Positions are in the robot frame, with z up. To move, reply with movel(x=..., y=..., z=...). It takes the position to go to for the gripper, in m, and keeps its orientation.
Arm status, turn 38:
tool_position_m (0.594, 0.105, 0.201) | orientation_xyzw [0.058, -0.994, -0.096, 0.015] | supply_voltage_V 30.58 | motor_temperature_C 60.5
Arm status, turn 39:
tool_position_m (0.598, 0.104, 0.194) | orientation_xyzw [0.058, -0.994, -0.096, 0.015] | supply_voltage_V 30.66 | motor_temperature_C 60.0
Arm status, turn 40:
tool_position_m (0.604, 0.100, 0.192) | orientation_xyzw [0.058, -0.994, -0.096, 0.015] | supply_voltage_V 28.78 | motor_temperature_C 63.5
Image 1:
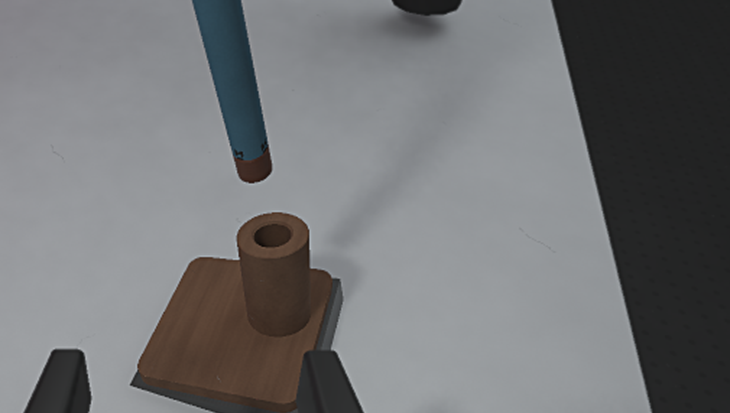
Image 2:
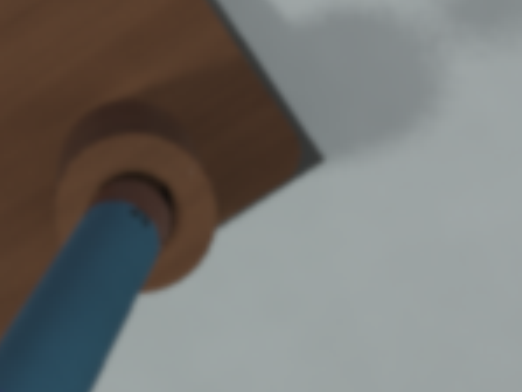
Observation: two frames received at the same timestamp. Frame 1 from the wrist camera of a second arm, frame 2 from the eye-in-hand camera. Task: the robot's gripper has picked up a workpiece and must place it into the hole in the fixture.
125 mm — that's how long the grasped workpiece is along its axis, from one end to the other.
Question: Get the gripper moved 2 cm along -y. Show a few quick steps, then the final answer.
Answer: Now at (0.604, 0.100, 0.192)
Move by (0.000, -0.020, 0.000)
x: 0.604 + 0.000 = 0.604
y: 0.100 - 0.020 = 0.080
z: 0.192 + 0.000 = 0.192
So: movel(x=0.604, y=0.080, z=0.192)

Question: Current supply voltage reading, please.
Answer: 28.78 V
